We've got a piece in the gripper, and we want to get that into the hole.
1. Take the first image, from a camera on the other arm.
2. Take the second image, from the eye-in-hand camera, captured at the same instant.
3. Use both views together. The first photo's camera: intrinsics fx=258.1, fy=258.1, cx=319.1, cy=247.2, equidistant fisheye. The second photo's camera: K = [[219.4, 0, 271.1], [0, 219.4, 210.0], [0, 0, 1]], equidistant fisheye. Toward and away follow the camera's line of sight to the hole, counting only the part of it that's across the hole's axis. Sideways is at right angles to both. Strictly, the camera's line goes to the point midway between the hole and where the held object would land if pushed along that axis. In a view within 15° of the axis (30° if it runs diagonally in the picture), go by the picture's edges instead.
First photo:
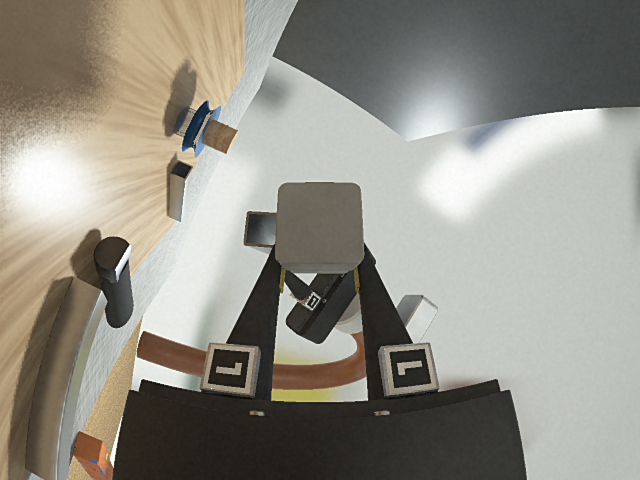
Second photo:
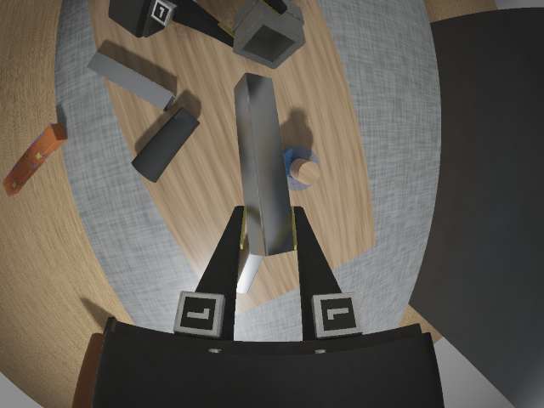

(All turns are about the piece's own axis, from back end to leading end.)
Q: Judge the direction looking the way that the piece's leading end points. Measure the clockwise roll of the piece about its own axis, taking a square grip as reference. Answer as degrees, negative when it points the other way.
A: +30.6
